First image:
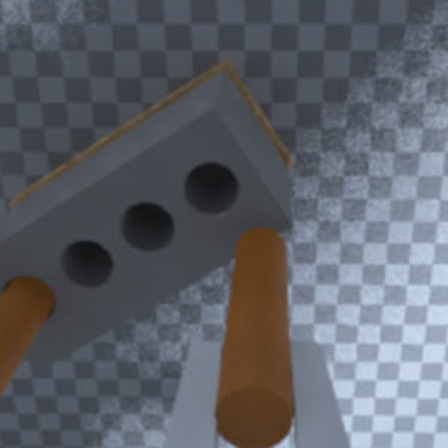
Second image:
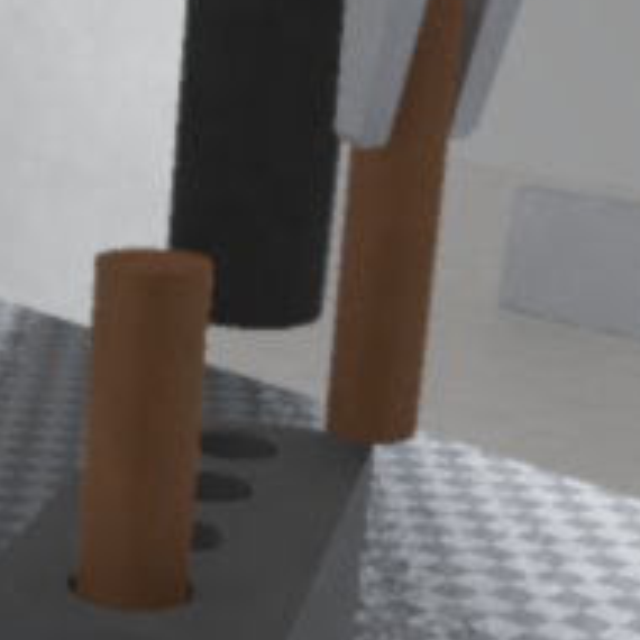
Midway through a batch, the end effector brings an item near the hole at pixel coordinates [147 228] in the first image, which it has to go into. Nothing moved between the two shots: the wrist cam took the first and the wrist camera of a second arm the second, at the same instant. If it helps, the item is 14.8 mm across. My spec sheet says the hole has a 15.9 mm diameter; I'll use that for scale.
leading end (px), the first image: (261, 250)
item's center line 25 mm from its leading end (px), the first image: (259, 292)
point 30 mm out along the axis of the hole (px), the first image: (128, 275)
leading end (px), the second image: (369, 429)
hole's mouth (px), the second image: (202, 484)
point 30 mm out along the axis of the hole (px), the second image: (218, 297)
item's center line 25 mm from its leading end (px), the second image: (384, 281)
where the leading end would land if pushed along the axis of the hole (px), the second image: (366, 456)
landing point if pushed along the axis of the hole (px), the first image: (261, 243)
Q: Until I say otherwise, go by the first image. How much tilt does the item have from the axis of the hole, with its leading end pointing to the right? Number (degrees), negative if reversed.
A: 1
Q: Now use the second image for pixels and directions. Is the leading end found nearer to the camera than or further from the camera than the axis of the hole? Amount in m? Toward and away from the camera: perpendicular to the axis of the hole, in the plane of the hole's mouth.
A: 0.0225 m further
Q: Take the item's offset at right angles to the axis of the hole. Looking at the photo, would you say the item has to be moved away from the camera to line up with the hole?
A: No
